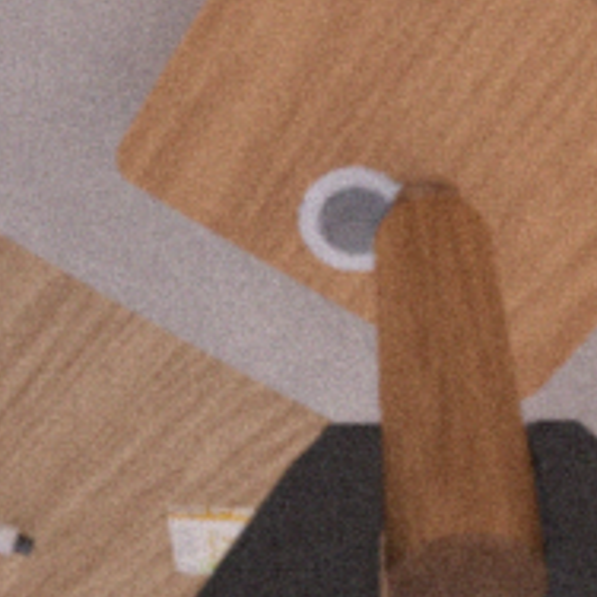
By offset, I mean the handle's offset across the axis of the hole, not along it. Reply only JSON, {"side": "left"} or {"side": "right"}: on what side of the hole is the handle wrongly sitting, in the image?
{"side": "right"}

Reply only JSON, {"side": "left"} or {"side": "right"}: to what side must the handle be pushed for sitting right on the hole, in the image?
{"side": "left"}

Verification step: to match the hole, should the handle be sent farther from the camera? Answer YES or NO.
YES

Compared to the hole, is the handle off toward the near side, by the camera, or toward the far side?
Toward the near side, 4 mm.
